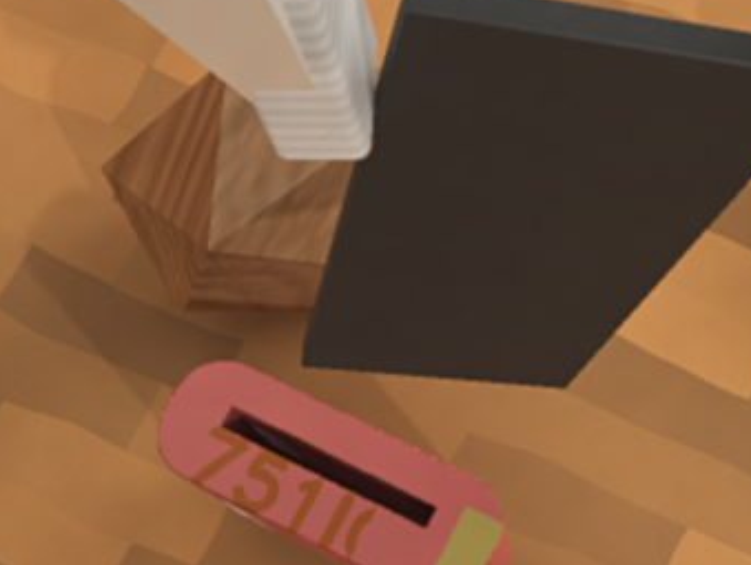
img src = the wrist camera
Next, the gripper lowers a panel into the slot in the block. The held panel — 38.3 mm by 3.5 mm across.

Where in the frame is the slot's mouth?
(327, 466)

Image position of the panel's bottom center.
(437, 367)

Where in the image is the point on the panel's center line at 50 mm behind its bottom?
(520, 222)

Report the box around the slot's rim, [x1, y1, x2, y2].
[219, 405, 436, 528]

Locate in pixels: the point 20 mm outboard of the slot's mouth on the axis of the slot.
(306, 443)

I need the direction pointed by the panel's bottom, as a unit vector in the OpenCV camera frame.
[-0.29, 0.36, 0.89]

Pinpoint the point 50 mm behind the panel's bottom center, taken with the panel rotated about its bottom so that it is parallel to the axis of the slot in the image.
(398, 252)

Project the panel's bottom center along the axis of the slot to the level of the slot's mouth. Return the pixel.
(453, 415)

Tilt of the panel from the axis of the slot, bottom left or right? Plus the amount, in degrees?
Left, 15°

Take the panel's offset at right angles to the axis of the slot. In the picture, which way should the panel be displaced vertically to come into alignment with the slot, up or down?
Down

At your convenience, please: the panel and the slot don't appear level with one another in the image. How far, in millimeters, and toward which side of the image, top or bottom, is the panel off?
Toward the top, 8.7 mm

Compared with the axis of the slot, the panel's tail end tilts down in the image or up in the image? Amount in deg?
Up, 5°

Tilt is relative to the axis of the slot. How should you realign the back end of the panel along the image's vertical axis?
Tilt it down

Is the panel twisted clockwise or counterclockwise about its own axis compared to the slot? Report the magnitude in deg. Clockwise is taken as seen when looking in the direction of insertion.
Counterclockwise, 26°

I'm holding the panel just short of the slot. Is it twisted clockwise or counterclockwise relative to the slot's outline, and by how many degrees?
Counterclockwise, 26 degrees.
